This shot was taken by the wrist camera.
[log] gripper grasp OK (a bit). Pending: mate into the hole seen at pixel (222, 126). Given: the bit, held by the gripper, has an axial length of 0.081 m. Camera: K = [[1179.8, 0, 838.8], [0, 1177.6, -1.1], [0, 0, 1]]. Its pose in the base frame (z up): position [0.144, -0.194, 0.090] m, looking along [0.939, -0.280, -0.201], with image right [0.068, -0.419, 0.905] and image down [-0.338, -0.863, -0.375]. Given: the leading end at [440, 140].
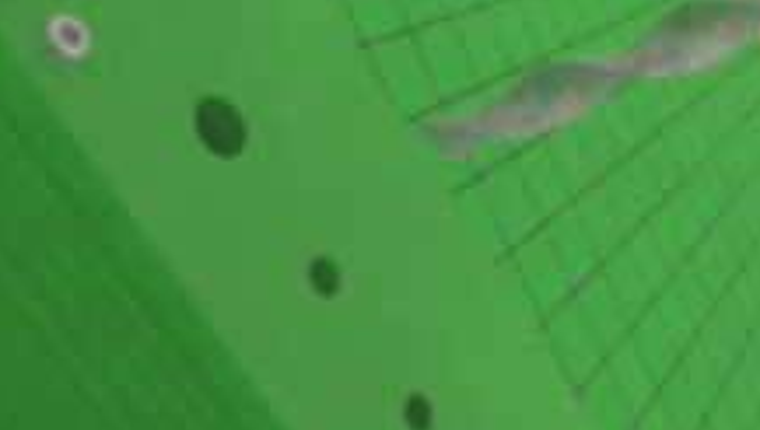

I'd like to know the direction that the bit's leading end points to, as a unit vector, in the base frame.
[0.00, 0.00, -1.00]
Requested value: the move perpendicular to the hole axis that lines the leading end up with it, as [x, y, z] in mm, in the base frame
[7.7, 9.0, 0.0]
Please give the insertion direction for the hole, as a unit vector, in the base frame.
[0.00, 0.00, -1.00]
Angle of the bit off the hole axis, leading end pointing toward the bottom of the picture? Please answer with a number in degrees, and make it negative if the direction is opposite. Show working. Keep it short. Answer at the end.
Leading end at [440, 140]
30 mm back along its center line: [699, 32]
If it were straight, that would be at [699, 32]
The difference has a component of 0.0 px toward the bottom of the picture
At about 10.27 px/mm, that's 0.0 / 10.27 = 0.0 mm
Its rear end leans asin(0.0 / 30) = 0° that way
Answer: 0
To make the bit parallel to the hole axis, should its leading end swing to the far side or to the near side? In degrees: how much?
0°
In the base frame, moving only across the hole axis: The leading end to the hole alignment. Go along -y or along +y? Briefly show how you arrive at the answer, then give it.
Move toward the bottom of the picture ≈ -10.5 mm, along [-0.22, -0.98, 0.00]
Move to the far side ≈ 5.5 mm, along [0.98, -0.22, 0.00]
y: -10.5 × -0.98 + 5.5 × -0.22 = 9.1 mm
Answer: +y
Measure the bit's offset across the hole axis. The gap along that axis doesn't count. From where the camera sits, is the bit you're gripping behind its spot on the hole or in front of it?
In front
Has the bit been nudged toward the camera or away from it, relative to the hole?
Toward it
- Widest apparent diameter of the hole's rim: 67 px
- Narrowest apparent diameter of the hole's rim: 47 px
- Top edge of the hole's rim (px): [208, 96]
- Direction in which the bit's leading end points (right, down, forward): [-0.91, 0.37, 0.20]
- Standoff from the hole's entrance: 26.8 mm
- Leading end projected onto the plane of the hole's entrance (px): [230, 228]
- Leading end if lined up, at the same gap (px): [424, 37]
